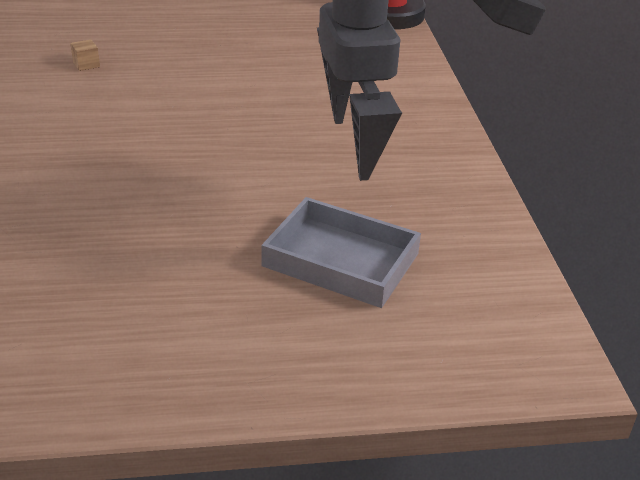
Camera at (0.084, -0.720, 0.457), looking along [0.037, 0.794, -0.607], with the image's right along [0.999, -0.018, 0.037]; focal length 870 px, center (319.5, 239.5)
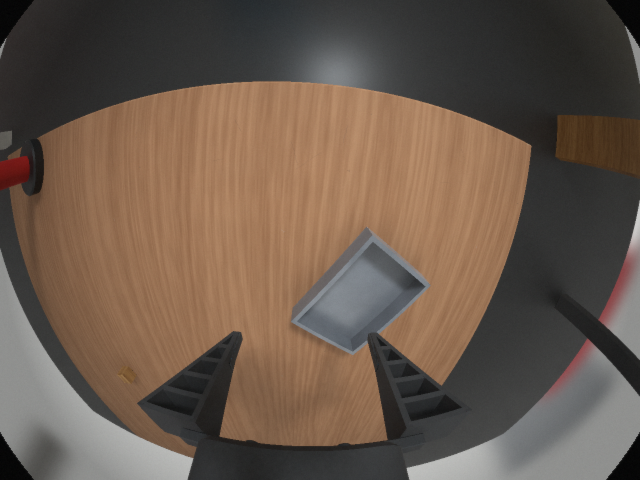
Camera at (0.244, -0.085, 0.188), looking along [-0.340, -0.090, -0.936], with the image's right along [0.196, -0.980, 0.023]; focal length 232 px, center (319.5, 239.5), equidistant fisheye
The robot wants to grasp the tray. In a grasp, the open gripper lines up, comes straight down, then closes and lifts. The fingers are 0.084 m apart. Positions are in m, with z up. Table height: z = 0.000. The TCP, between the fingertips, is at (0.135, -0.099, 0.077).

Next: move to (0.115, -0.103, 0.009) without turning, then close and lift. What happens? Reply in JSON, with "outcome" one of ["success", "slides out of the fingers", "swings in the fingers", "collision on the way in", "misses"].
{"outcome": "success"}
